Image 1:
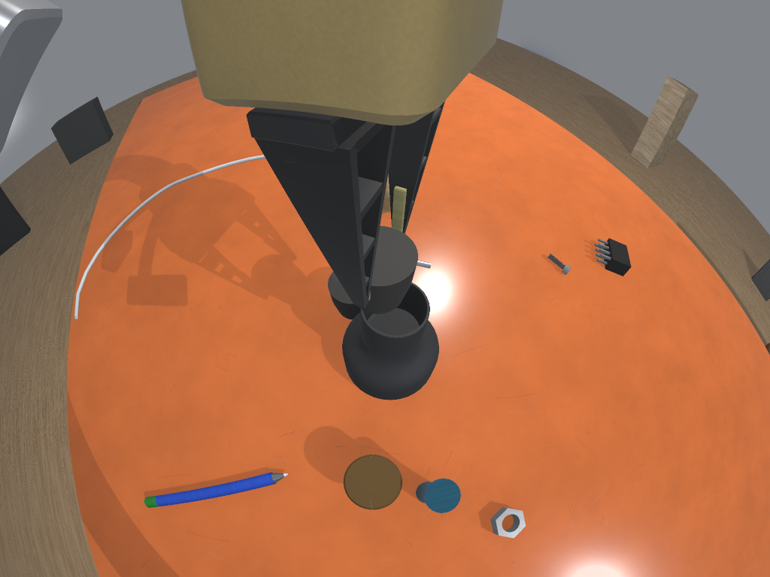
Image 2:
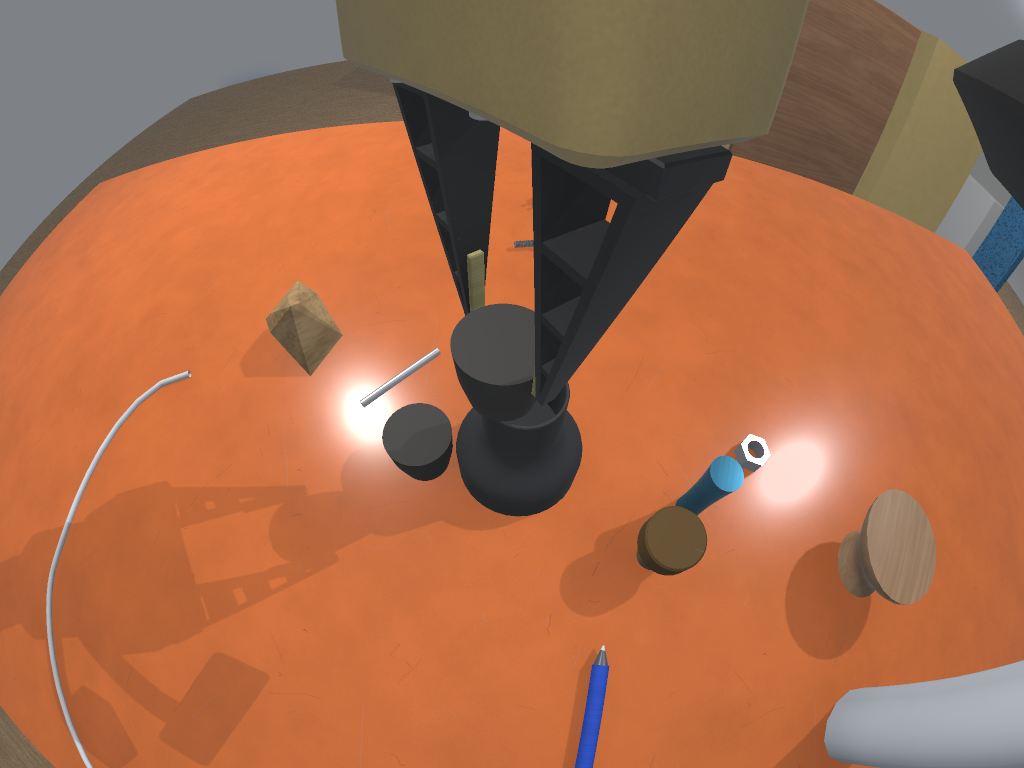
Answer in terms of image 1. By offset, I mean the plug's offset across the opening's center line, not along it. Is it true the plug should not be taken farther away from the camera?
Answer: Yes
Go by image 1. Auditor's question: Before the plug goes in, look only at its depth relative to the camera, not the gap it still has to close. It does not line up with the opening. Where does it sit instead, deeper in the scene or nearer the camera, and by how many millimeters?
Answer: Deeper in the scene, 4 mm
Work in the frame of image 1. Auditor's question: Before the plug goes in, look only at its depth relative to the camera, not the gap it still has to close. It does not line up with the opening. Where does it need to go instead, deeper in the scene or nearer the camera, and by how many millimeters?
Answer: Nearer the camera, 4 mm
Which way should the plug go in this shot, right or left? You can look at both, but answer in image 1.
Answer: It should go right.
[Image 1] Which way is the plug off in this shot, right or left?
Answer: It's off to the left.
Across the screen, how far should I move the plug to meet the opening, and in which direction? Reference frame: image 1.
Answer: 10 mm to the right
